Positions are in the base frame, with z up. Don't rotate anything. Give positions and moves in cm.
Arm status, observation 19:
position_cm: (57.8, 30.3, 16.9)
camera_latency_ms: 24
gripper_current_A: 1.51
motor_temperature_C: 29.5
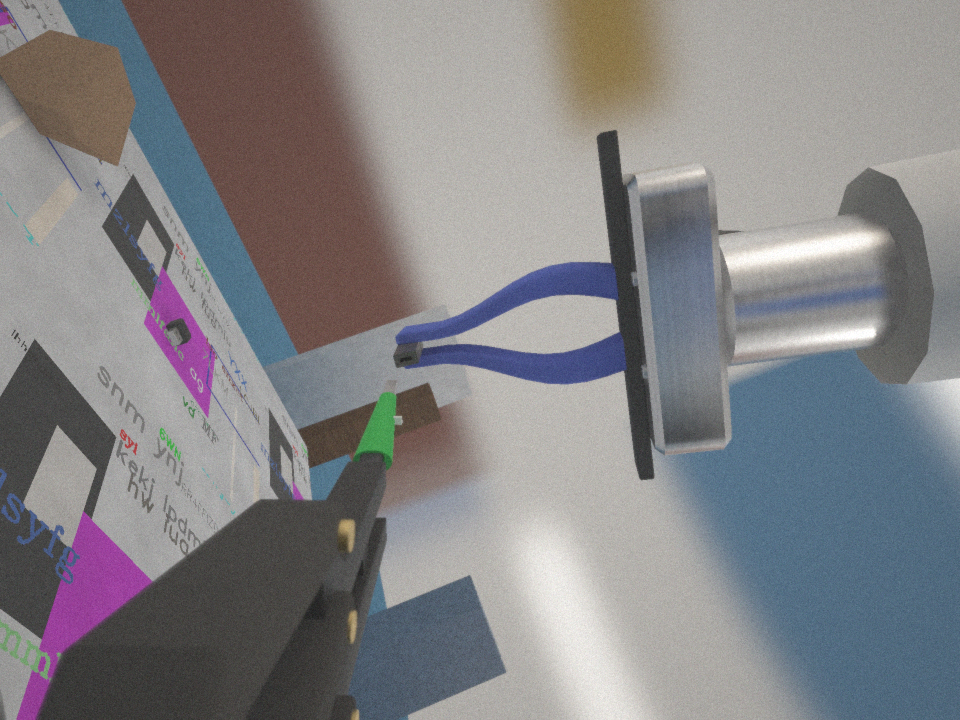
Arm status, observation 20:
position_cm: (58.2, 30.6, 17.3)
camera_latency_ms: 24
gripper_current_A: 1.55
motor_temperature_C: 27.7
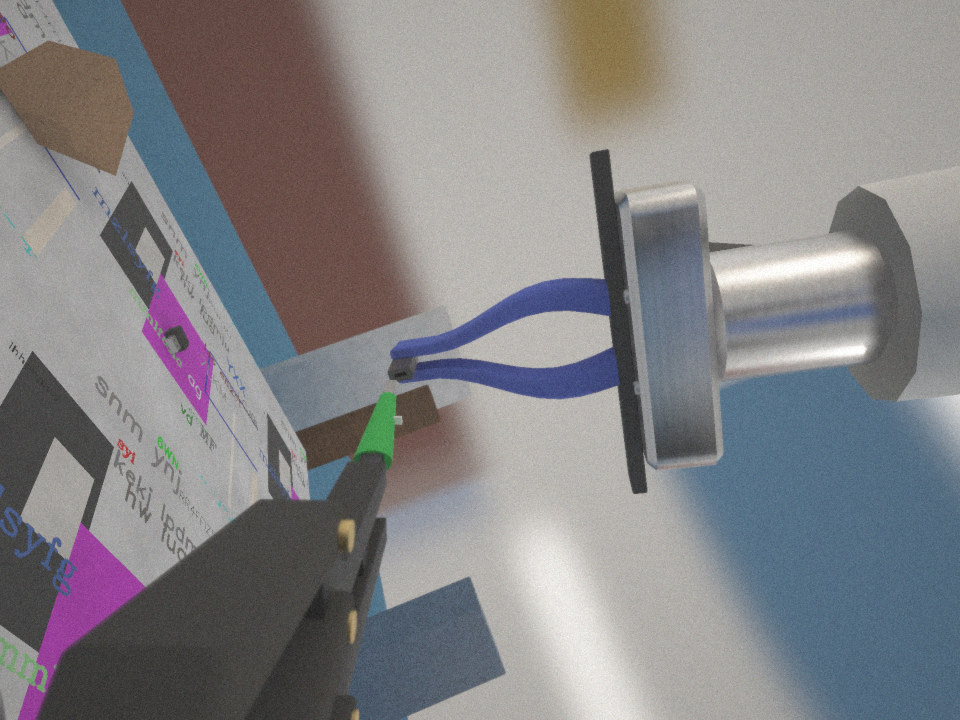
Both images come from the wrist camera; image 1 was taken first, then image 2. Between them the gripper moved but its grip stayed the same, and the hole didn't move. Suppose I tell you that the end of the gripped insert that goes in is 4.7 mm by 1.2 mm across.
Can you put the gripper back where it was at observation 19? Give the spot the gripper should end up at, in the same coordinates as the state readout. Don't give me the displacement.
(57.8, 30.3, 16.9)
